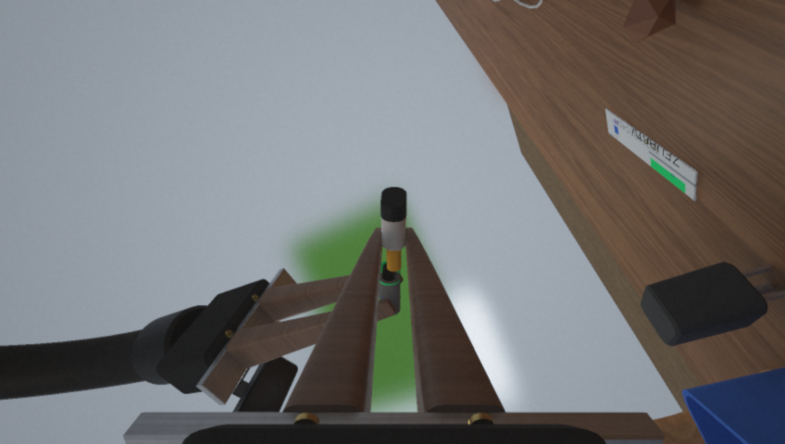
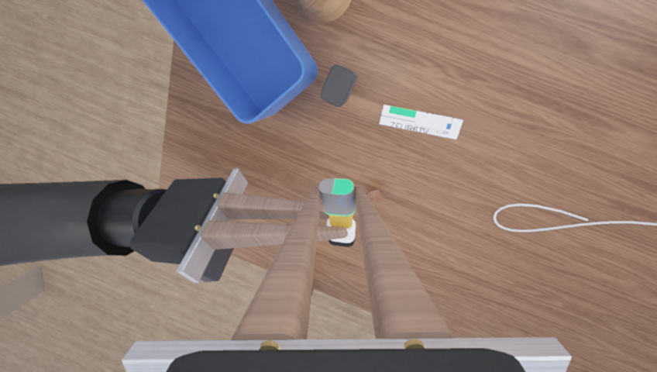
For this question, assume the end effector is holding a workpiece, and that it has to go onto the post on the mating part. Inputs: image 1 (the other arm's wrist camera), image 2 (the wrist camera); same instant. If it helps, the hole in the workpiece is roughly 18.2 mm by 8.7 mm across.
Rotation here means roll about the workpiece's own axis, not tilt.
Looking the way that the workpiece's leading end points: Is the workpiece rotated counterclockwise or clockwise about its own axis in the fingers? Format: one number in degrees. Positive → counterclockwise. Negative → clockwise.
-10
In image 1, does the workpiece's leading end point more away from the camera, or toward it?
toward
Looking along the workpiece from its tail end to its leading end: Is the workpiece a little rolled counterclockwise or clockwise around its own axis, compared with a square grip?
clockwise
